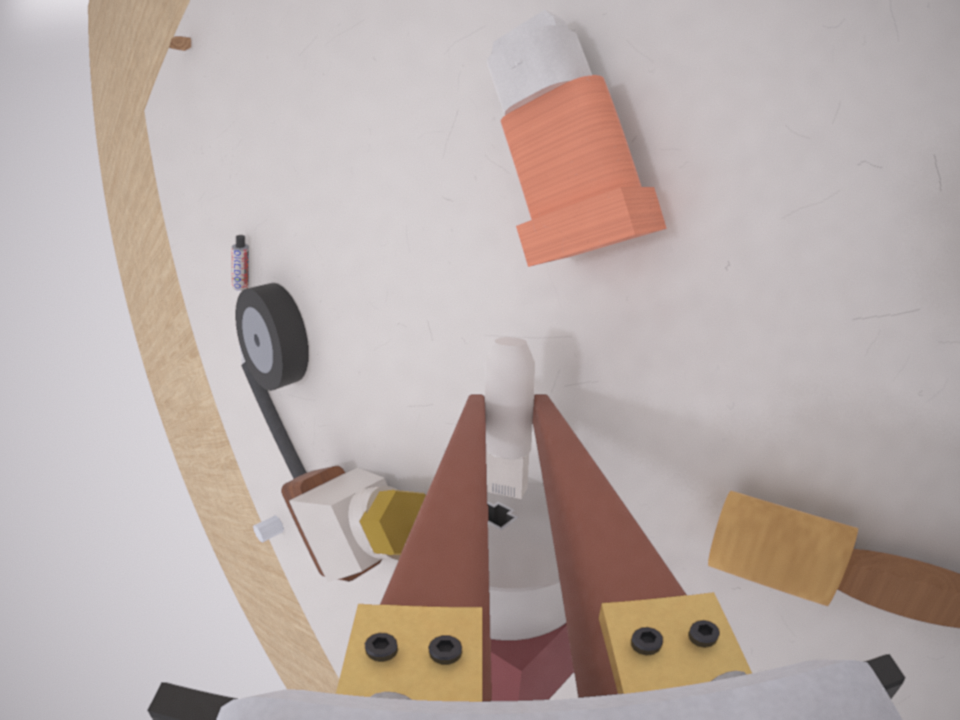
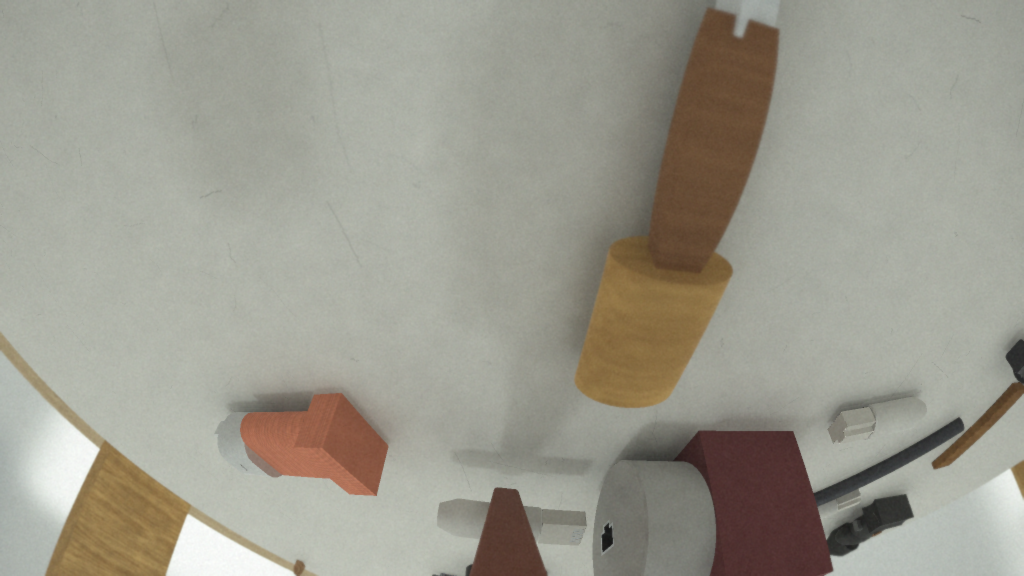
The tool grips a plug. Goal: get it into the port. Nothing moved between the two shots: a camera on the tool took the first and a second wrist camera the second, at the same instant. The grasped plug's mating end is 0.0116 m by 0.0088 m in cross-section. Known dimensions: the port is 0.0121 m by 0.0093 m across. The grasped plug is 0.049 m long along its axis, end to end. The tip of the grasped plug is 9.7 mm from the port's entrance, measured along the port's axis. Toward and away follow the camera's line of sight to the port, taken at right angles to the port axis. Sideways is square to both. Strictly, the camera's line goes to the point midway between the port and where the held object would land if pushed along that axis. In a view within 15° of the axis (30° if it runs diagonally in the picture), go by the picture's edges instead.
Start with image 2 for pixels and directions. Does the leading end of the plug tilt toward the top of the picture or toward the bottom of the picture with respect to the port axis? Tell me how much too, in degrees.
1° down
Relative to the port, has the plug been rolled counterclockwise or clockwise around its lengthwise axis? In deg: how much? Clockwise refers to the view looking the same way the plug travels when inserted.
20° counterclockwise
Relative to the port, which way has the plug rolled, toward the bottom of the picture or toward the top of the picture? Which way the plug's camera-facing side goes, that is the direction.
Up
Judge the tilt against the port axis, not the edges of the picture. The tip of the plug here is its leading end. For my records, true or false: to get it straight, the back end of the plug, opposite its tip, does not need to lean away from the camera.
True
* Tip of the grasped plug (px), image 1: (506, 490)
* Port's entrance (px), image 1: (493, 515)
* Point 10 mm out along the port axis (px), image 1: (494, 490)
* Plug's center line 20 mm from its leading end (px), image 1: (508, 434)
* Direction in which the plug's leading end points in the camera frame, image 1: [0.00, 0.94, 0.34]
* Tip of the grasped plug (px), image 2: (582, 528)
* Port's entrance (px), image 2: (607, 539)
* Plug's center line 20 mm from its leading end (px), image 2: (524, 525)
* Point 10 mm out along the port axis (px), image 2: (579, 538)
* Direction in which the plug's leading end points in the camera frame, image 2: [0.99, 0.13, 0.01]
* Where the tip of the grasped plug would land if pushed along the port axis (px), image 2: (609, 529)
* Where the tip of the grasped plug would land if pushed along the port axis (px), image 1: (505, 514)
